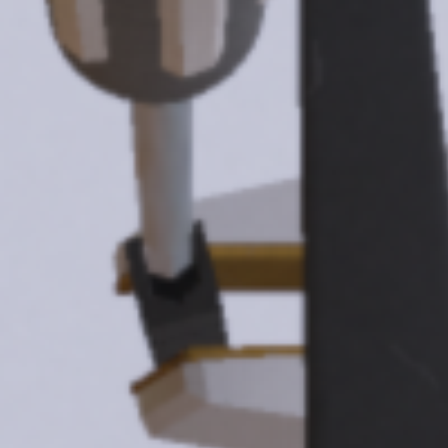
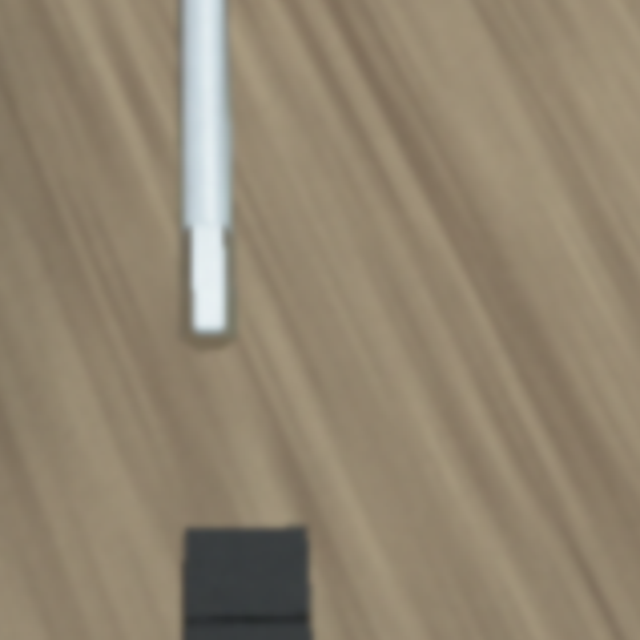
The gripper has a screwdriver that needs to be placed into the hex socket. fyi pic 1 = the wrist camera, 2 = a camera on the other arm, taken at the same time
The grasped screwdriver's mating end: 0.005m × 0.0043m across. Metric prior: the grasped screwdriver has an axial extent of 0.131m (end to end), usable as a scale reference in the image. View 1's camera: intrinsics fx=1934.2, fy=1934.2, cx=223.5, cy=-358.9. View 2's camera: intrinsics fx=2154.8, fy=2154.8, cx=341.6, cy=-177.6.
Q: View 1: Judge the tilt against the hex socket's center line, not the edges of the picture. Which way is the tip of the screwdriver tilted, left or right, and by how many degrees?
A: Left, 3 degrees

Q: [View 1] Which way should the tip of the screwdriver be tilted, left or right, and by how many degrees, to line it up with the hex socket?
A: Right, 3 degrees

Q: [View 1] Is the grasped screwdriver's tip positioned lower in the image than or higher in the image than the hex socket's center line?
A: Lower

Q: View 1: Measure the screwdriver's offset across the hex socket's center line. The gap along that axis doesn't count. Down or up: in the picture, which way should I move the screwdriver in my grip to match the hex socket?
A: up

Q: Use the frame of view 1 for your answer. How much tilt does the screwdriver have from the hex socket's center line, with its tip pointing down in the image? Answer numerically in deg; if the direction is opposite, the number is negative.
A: 1

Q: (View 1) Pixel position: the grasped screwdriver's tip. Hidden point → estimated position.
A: (167, 254)

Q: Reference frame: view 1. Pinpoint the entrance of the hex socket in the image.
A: (172, 274)

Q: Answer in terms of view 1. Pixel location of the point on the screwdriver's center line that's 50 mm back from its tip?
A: (159, 79)

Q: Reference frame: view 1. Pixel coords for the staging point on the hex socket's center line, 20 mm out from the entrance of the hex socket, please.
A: (160, 223)

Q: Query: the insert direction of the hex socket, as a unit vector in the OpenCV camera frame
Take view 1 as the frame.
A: [0.04, 0.53, 0.85]

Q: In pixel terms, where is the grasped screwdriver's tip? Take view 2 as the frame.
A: (208, 342)

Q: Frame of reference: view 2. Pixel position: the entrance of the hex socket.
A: (243, 548)

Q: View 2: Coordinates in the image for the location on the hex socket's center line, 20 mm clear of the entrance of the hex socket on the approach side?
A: (238, 319)

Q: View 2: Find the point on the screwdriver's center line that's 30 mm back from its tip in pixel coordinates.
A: (203, 39)

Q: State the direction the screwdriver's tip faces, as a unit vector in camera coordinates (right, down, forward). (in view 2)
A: [0.05, 0.80, -0.60]

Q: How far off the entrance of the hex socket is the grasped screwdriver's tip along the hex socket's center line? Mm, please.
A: 17.9 mm

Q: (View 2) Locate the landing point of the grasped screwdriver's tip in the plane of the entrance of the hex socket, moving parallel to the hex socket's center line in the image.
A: (212, 549)

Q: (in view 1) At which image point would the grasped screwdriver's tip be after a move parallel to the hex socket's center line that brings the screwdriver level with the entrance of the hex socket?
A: (177, 298)
